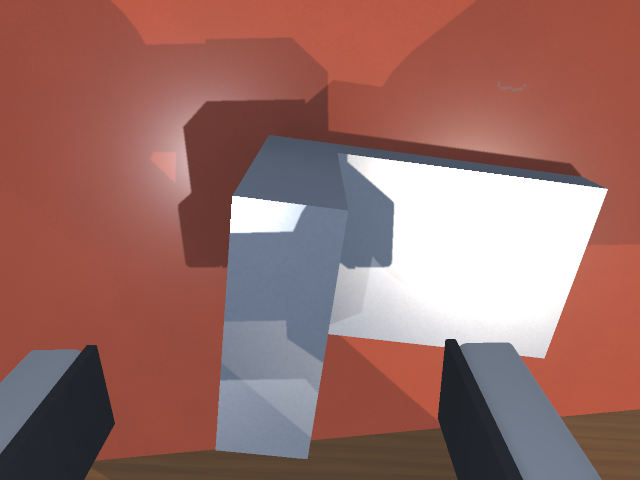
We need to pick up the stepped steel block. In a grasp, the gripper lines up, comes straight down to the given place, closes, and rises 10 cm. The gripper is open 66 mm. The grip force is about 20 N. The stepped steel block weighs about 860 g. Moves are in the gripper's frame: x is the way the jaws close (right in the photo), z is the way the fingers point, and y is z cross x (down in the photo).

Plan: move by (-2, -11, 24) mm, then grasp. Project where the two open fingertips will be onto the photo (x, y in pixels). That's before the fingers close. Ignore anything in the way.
(133, 279) and (411, 275)

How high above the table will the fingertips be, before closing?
32 mm

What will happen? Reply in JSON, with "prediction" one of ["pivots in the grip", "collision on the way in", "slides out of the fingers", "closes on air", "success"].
{"prediction": "success"}
